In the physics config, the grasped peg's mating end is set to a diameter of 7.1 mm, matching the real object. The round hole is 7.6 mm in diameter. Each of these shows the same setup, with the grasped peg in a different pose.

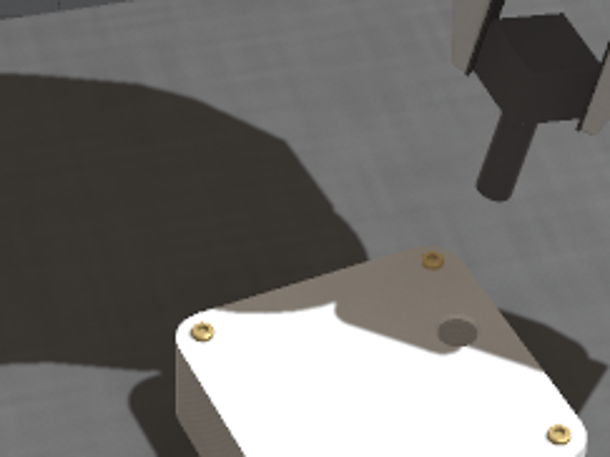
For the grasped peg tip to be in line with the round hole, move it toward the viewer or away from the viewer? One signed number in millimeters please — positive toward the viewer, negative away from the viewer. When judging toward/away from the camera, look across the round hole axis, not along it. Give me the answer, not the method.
7

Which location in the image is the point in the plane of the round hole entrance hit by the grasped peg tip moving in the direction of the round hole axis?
[486, 308]

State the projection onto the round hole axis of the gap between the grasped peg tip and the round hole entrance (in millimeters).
29 mm

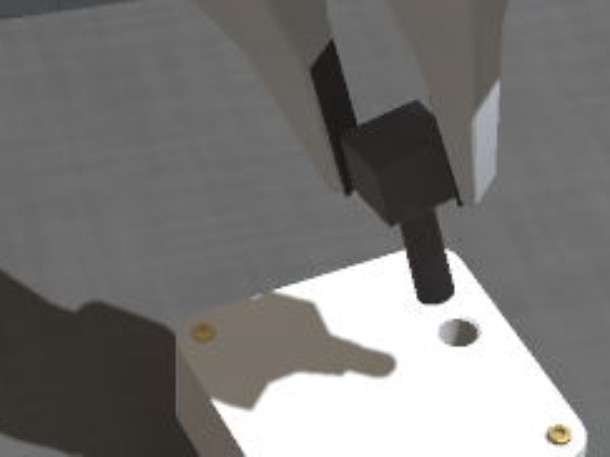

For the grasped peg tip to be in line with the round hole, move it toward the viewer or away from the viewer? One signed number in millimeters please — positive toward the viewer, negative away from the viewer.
-13

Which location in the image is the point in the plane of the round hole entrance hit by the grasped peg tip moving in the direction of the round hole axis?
[432, 376]

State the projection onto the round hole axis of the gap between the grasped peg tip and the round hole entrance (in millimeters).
20 mm

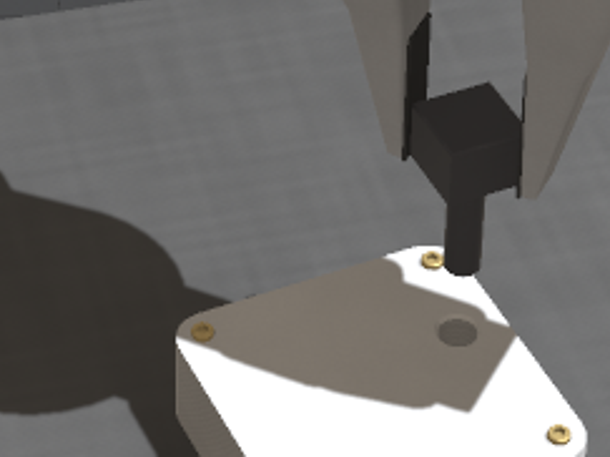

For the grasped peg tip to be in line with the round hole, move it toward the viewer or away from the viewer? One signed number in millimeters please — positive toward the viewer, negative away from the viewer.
0

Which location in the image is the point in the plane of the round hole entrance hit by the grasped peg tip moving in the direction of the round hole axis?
[458, 331]

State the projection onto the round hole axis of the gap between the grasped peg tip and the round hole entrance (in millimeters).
17 mm

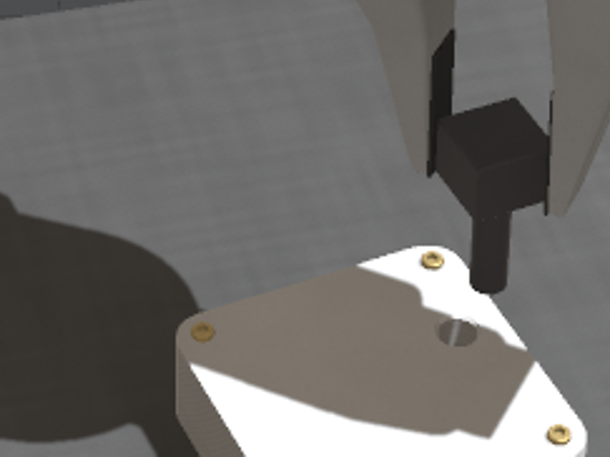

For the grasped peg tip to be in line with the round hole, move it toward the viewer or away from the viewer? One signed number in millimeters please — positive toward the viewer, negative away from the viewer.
-6

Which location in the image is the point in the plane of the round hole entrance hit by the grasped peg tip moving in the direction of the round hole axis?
[483, 354]

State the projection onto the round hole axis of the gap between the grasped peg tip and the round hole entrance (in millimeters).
18 mm
